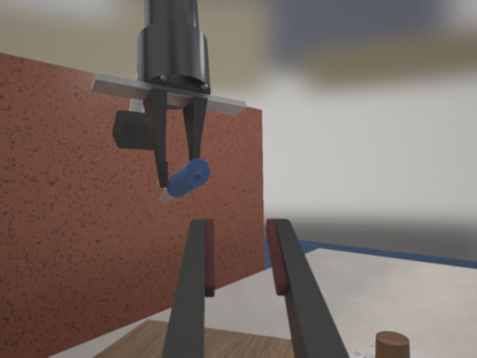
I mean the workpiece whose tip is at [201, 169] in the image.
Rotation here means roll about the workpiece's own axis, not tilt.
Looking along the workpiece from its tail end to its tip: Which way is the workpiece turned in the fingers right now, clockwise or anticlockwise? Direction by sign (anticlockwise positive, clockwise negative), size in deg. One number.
27

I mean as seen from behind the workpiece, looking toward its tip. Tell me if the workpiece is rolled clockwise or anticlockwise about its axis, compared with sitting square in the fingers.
anticlockwise

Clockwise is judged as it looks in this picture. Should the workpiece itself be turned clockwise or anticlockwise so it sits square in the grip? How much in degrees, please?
27 degrees anticlockwise

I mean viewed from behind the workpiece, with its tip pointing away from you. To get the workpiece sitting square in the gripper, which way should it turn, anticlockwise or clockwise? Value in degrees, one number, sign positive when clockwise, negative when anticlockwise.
27
